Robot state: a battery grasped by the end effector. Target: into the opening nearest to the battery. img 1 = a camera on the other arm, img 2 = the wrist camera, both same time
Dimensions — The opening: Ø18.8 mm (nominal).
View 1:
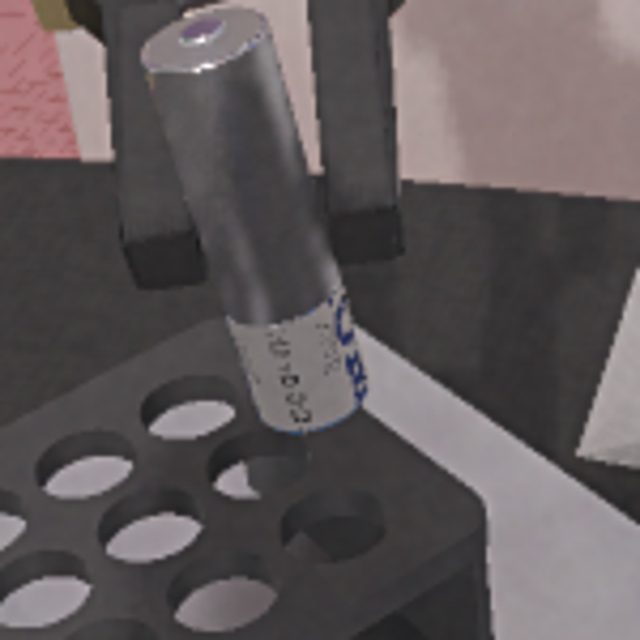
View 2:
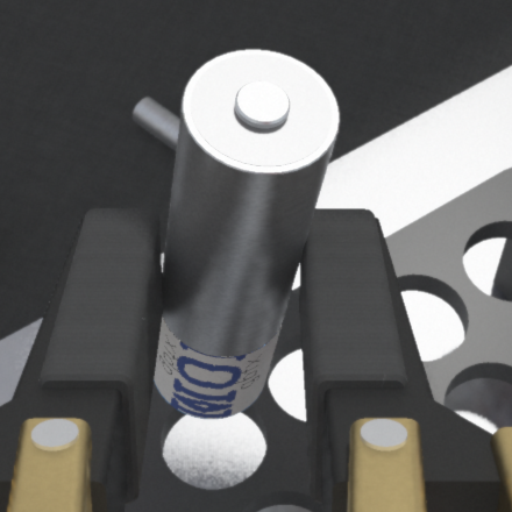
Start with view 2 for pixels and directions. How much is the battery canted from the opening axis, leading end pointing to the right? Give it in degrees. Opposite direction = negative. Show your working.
Leading end at (209, 367)
50 mm back along its center line: (246, 184)
If it were straight, that would be at (197, 180)
The difference has a component of 48.3 px to the right
At about 8.02 px/mm, that's 48.3 / 8.02 = 6.0 mm
Its top leans asin(6.0 / 50) = 7° that way, so its leading end points to the left
So: -7

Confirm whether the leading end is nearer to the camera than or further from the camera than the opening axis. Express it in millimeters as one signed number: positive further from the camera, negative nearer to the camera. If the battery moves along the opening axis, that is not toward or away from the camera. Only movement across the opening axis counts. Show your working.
View 2: leading end at (209, 367), opening at (213, 439)
View 1: leading end at (313, 396), opening at (333, 524)
Let g be the gap along the axis, d the offset away from view 2's camera, and s the offset to the right in view 2
s ≈ -0.1 mm
In view 2 it looks 11.2 mm out along the axis: 0.41 g + 0.91 d = 11.2
In view 1 it looks 20.5 mm out along the axis: 0.75 g - 0.66 d - 0.01 s = 20.5
Solving: g = 27.3 mm, d = 0.0 mm
So: 0.0

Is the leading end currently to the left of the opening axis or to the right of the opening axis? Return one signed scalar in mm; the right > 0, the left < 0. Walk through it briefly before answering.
Leading end at (209, 367), opening at (213, 439)
Gap along the axis ≈ 27.1 mm
Pushed straight in, it lands at (213, 439)
Its miss has a component of 0.4 px to the left
Scale that way ≈ 5.68 px/mm
Offset = 0.4 / 5.68 = 0.1 mm
So: -0.1

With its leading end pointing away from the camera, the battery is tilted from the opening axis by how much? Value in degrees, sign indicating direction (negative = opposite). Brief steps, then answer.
If it were straight, the battery would be seen about 28° from end-on
It's seen about 28° from end-on
Its top leans 28 - 28 = 0°
So: 0

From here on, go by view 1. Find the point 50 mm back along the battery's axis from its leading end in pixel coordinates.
(230, 127)

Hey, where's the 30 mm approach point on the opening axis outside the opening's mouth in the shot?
(311, 382)

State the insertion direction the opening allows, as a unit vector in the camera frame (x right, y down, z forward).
[0.02, 0.68, 0.73]

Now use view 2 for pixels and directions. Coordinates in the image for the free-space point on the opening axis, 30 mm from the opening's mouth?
(209, 358)

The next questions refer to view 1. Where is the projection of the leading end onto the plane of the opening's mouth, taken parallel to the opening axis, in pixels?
(334, 524)
